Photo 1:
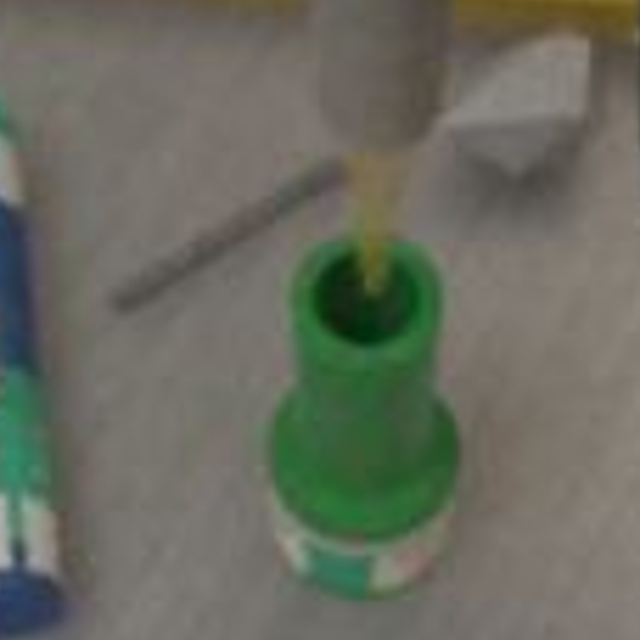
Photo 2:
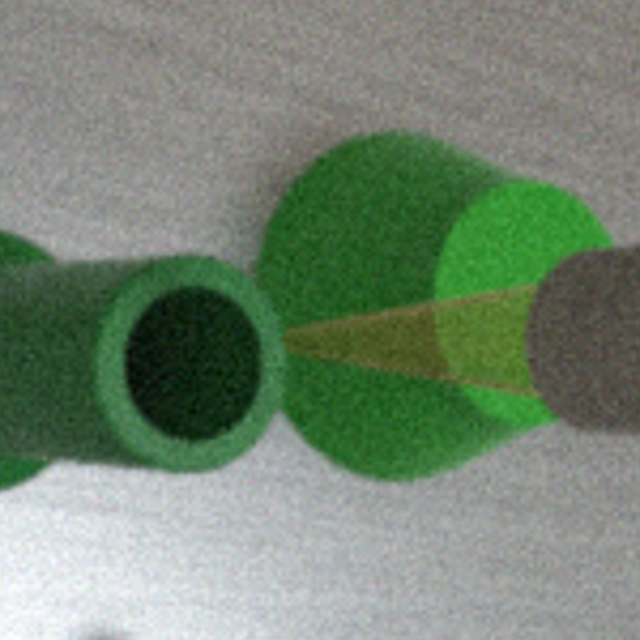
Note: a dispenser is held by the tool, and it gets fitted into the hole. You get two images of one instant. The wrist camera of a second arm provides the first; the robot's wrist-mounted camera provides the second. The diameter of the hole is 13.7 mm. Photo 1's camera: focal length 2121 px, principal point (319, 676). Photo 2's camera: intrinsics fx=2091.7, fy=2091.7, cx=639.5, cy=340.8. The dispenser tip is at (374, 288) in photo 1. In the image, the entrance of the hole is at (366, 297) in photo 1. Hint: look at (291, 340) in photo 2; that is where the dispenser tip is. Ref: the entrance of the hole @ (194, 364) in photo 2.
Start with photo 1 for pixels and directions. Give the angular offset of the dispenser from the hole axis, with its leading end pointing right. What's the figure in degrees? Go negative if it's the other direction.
0
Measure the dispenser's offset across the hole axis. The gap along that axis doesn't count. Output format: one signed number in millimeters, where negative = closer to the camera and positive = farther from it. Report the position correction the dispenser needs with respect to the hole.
4.1
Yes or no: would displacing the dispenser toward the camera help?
No
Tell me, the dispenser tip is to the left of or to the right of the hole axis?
right
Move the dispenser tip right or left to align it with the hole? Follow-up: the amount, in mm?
0.9 mm left
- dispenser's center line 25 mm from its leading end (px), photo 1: (377, 175)
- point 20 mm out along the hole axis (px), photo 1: (368, 213)
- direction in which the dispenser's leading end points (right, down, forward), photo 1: [0.01, 0.31, 0.95]
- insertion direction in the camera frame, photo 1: [0.01, 0.31, 0.95]
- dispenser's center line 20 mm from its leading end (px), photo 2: (431, 340)
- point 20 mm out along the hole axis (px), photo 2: (321, 366)
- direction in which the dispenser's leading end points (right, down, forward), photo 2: [-0.67, 0.00, 0.75]
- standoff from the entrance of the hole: 9.8 mm
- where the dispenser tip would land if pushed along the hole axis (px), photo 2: (231, 340)
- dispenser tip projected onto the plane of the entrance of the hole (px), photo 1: (373, 327)
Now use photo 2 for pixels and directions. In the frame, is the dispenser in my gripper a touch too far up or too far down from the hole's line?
up
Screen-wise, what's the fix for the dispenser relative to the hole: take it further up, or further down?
Take it further down on the screen.
